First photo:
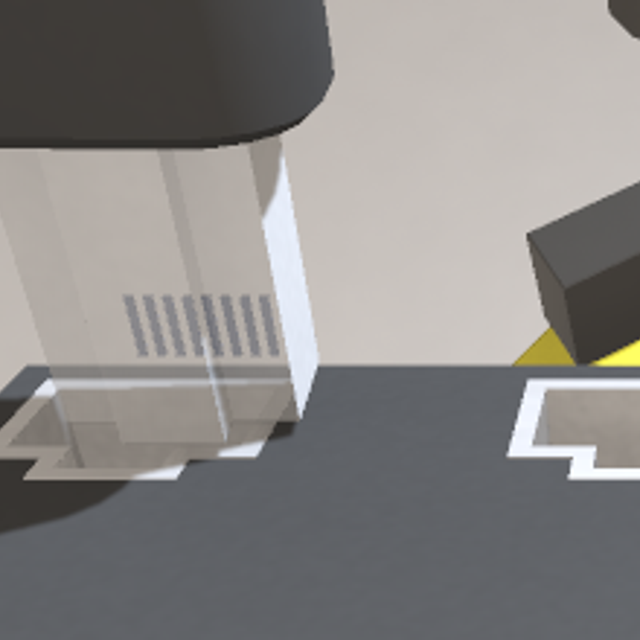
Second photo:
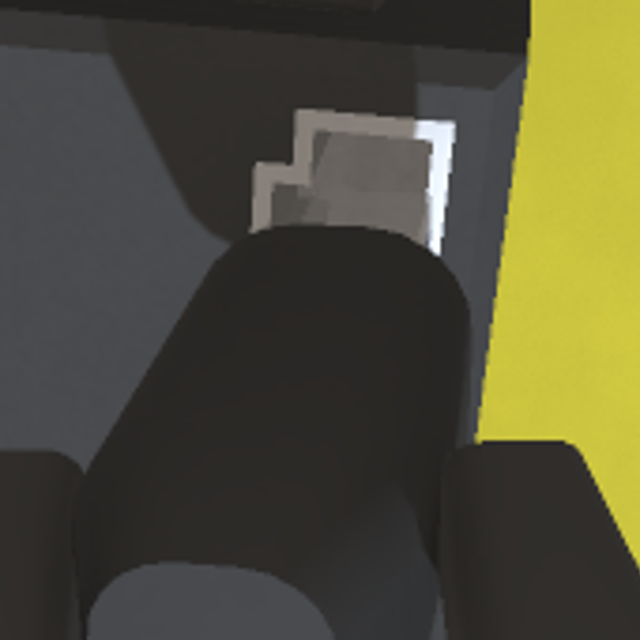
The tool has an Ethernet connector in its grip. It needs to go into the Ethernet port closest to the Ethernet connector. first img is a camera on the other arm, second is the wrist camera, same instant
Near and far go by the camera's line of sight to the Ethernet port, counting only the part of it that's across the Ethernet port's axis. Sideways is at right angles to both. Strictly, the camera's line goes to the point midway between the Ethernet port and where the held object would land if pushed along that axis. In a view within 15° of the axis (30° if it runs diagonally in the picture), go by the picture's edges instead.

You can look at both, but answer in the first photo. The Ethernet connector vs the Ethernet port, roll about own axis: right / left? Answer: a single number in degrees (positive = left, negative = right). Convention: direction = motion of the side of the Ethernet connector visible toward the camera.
-5
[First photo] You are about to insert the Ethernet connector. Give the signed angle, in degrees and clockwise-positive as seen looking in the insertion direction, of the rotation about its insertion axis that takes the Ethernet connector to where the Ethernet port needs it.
+5°
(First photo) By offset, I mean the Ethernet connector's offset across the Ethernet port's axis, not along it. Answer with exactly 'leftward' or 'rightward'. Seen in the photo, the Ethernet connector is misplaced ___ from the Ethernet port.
rightward
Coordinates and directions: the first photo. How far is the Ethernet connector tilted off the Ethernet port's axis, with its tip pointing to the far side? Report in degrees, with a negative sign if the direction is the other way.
4
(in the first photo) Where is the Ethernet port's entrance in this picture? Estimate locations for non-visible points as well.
(146, 417)
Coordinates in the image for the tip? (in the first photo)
(198, 394)
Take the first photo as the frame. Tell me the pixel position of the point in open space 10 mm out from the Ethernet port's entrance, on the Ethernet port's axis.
(91, 227)
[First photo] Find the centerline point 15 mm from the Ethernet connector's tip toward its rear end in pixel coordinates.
(127, 98)
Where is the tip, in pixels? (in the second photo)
(373, 285)
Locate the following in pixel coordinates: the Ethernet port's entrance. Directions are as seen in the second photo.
(364, 235)
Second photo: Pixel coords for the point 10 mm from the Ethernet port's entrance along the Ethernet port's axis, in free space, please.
(347, 292)
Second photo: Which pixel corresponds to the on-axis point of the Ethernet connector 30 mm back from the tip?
(281, 526)
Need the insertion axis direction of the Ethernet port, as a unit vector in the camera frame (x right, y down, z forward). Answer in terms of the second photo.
[0.16, -0.50, 0.85]
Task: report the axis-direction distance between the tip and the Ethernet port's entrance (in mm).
0.9 mm
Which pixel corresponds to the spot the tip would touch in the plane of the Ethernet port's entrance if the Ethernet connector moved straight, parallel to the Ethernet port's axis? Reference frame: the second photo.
(375, 280)
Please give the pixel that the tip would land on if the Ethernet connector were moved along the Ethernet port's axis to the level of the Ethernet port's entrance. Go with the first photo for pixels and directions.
(202, 409)
